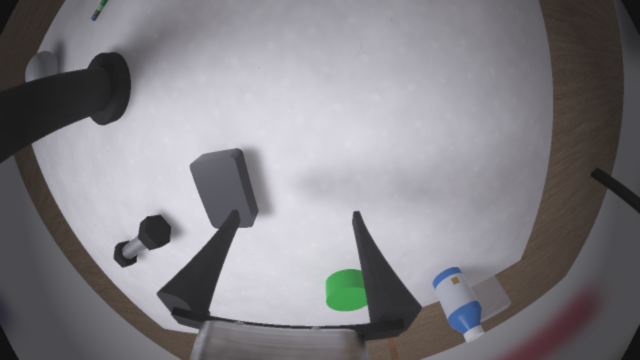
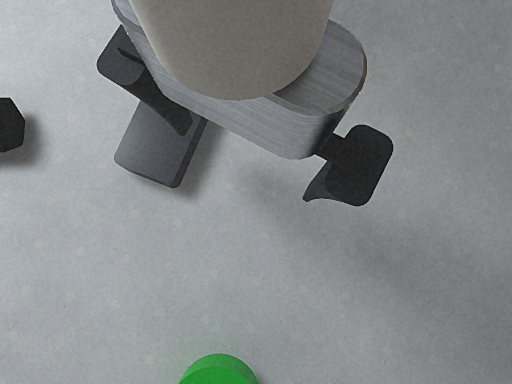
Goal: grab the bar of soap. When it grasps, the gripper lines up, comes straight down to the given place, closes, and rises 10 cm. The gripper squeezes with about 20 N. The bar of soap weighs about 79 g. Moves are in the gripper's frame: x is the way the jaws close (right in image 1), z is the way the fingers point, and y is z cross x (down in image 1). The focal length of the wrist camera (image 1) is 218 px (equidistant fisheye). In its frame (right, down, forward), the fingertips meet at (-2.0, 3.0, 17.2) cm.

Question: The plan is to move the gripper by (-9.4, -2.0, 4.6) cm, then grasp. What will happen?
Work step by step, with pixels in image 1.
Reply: Open fingertips: (172, 171) and (249, 171)
Their height above the table: 1.3 cm
Way in: clear.
The fingers overlap it by 1.1 cm from their tips.
Width at the pads: 5.5 cm
Once gripped, the pads press on it about 5° from head-on.
Weight: about 79 g
Center of mass: (225, 190), 2.3 cm horizontally from the middle of where it's gripped
The pads can hold that.
Answer: It's held firmly, and lifts cleanly.

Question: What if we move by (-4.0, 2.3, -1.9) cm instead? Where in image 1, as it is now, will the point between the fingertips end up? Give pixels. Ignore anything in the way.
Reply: (246, 252)

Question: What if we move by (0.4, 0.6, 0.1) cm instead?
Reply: (299, 222)

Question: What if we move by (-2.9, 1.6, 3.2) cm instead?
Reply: (268, 211)

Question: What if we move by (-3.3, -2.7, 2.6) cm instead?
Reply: (257, 172)
